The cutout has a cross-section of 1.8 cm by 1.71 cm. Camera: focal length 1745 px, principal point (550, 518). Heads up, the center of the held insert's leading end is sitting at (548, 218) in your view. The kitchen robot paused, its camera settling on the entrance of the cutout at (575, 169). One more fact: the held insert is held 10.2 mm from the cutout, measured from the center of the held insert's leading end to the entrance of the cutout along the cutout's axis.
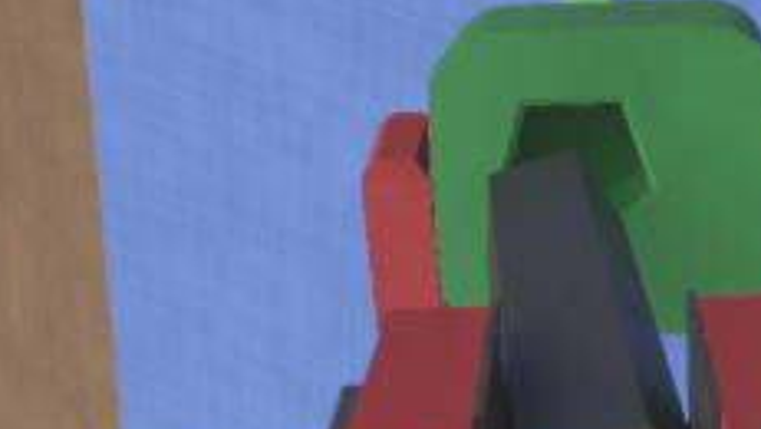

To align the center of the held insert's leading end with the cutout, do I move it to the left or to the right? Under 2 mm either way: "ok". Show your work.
Leading end at (548, 218), cutout at (575, 169)
Gap along the axis ≈ 10.2 mm
Pushed straight in, it lands at (553, 196)
Its miss has a component of 22.3 px to the left
Scale that way ≈ 8.3 px/mm
Offset = 22.3 / 8.3 = 2.7 mm
Answer: right

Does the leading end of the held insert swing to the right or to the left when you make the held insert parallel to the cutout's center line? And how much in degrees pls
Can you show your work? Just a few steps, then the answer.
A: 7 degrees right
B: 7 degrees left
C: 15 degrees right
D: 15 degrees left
Leading end at (548, 218)
50 mm back along its center line: (580, 384)
If it were straight, that would be at (512, 361)
The difference has a component of 67.4 px to the right
At about 11.13 px/mm, that's 67.4 / 11.13 = 6.1 mm
Its tail end leans asin(6.1 / 50) = 7° that way, so its leading end points to the left
Answer: A

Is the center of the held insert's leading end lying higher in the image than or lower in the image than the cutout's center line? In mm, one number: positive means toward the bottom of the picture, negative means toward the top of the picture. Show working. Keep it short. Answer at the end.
Leading end at (548, 218), cutout at (575, 169)
Gap along the axis ≈ 10.2 mm
Pushed straight in, it lands at (553, 196)
Its miss has a component of 27.2 px toward the bottom of the picture
Scale that way ≈ 8.24 px/mm
Offset = 27.2 / 8.24 = 3.3 mm
Answer: 3.3

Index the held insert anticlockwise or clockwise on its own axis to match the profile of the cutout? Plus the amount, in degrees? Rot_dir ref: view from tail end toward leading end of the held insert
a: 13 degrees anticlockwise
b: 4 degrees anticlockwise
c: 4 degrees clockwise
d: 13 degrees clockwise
d

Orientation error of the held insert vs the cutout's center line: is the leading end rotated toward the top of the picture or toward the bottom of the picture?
up

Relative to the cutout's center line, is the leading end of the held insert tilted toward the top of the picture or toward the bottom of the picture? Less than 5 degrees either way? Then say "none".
none
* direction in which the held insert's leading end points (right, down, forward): [-0.06, -0.45, 0.89]
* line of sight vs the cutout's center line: 13 degrees
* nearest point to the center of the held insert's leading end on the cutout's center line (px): (571, 190)
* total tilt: 7 degrees
